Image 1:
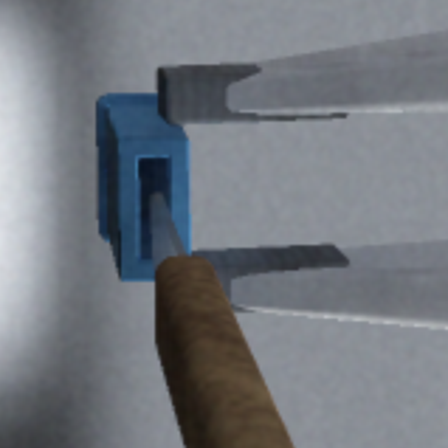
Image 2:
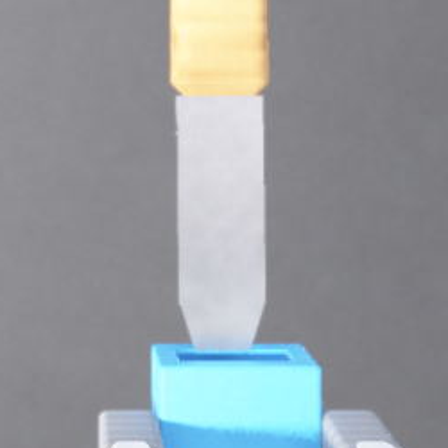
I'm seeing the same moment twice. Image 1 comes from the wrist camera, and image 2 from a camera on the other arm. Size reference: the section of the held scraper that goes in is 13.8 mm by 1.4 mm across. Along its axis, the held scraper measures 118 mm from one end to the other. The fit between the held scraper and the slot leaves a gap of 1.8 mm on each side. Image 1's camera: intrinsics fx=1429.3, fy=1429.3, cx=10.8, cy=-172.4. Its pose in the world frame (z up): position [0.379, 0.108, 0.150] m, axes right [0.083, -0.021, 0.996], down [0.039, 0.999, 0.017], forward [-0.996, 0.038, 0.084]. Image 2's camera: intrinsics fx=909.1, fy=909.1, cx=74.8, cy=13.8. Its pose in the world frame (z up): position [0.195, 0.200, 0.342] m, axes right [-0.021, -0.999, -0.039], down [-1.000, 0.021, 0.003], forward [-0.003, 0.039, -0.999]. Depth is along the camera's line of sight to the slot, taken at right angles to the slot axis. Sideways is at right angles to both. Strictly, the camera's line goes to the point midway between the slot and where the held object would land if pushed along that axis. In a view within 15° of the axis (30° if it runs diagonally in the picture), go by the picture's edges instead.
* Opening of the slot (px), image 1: [154, 209]
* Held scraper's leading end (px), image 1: [153, 220]
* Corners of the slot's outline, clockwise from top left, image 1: [138, 159], [168, 158], [170, 260], [140, 260]
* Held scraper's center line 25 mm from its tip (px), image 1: [170, 268]
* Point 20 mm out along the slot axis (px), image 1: [168, 246]
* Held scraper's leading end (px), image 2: [222, 349]
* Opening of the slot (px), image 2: [233, 354]
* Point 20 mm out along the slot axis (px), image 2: [231, 228]
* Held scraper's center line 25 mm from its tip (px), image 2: [220, 192]
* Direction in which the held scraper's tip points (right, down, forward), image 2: [0.00, 1.00, -0.07]
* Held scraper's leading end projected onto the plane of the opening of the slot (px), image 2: [222, 354]
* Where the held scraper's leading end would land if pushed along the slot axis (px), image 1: [152, 219]
